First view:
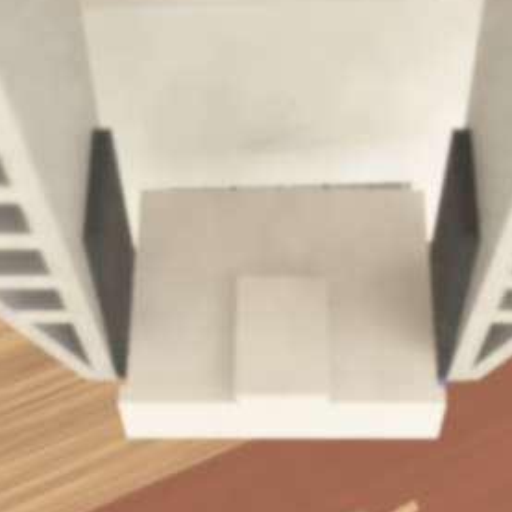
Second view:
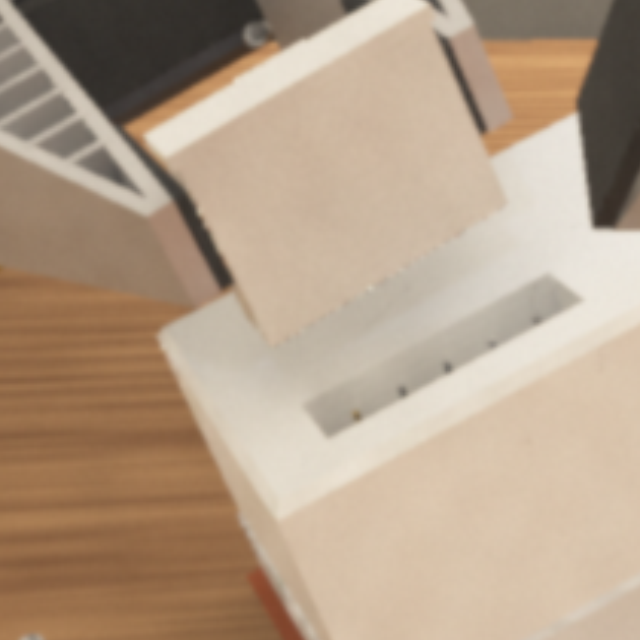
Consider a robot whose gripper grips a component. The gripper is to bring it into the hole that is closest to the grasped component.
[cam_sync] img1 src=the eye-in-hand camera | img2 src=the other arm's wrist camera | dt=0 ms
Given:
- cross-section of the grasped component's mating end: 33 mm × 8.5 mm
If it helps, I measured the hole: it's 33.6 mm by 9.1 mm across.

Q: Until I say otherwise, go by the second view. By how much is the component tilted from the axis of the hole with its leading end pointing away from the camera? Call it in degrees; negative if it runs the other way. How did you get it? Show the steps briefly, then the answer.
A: If it were straight, the component would be seen about 62° from end-on
It's seen about 61° from end-on
Its rear end leans 62 - 61 = 1° toward the camera, so its leading end points away from the camera
Answer: 1
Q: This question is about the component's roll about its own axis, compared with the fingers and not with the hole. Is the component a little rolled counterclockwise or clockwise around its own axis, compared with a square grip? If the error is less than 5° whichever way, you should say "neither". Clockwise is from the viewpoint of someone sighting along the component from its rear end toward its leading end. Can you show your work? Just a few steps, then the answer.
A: Across its leading end, its midline runs from (260, 335) to (493, 194)
Square in the fingers, that would run from (260, 335) to (493, 194)
So it's rolled about 0°
Answer: neither
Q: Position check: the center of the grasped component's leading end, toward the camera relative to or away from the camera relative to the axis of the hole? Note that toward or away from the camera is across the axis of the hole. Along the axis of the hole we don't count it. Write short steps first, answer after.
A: The second view: leading end at (378, 264), hole at (441, 353)
The first view: leading end at (282, 207), hole at (280, 204)
Let g be the gap along the axis, d the offset away from the second view's camera, and s the offset to the right in the second view
s ≈ -3.0 mm
In the second view it looks 12.4 mm out along the axis: 0.85 g + 0.52 d = 12.4
In the first view it looks 0.4 mm out along the axis: 0.83 g - 0.53 d + 0.15 s = 0.4
Solving: g = 8.0 mm, d = 10.8 mm
Answer: away
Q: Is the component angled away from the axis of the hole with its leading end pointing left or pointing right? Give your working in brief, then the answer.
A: Leading end at (378, 264)
20 mm back along its center line: (312, 125)
If it were straight, that would be at (320, 121)
The difference has a component of 9.3 px left
At about 8.72 px/mm, that's 9.3 / 8.72 = 1.1 mm
Its rear end leans asin(1.1 / 20) = 3° that way, so its leading end points right
Answer: right
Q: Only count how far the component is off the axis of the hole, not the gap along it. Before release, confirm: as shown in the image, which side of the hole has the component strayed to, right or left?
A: Left
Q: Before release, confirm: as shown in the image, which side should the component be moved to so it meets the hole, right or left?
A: Right
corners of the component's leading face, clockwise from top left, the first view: (140, 187), (424, 187), (417, 227), (146, 227)
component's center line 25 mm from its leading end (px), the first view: (282, 398)
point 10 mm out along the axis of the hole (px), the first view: (285, 270)
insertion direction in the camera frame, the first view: [-0.06, -0.87, 0.49]
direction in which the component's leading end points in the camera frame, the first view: [0.00, -0.87, 0.49]
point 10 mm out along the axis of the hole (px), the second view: (413, 281)
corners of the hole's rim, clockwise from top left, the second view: (300, 404), (548, 272), (585, 300), (327, 439)
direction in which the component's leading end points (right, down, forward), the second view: [0.42, 0.83, 0.37]
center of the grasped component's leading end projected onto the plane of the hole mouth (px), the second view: (400, 318)
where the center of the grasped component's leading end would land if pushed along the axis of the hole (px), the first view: (278, 154)
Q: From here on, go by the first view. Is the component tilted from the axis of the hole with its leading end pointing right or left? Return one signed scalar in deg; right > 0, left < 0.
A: 3
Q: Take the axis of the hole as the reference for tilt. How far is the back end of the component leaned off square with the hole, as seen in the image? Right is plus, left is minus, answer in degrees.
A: -3°
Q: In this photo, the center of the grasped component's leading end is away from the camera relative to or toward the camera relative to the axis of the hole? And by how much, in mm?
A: toward, 11.2 mm
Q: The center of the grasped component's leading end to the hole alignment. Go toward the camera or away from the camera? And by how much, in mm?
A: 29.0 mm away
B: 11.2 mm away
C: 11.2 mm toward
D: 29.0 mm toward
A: B
